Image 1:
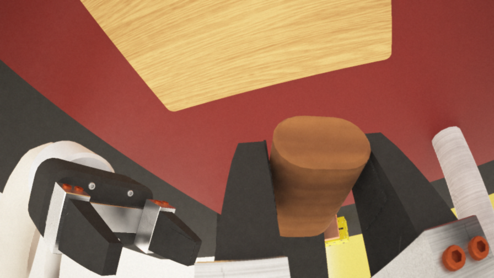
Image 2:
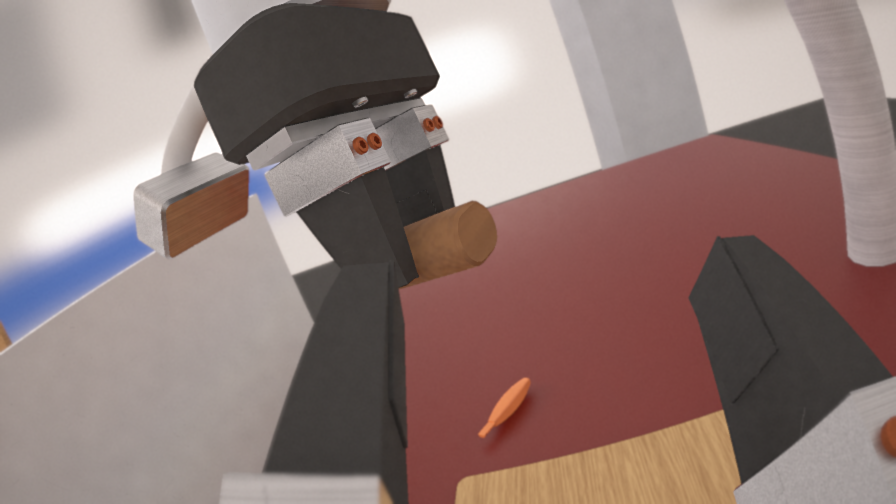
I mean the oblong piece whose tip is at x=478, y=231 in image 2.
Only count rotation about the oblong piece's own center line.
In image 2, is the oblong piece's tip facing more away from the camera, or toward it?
Toward
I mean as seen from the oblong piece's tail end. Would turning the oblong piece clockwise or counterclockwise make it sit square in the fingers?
Counterclockwise
